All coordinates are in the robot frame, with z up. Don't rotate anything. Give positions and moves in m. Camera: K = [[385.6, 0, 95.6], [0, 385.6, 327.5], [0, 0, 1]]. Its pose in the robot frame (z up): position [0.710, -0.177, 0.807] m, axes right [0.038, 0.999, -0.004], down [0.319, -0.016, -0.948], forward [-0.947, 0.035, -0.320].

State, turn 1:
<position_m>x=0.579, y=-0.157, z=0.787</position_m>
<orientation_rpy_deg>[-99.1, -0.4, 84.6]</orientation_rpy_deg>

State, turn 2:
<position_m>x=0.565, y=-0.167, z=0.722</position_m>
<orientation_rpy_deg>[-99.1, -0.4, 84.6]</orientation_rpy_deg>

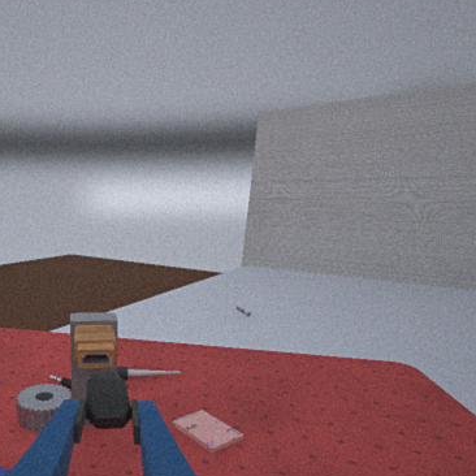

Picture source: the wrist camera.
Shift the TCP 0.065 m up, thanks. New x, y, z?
x=0.565, y=-0.167, z=0.787

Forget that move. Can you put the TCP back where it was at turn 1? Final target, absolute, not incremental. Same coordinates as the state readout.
x=0.579, y=-0.157, z=0.787

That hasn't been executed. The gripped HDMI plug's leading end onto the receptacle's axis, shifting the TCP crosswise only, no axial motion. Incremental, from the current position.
x=0.000, y=-0.004, z=0.002
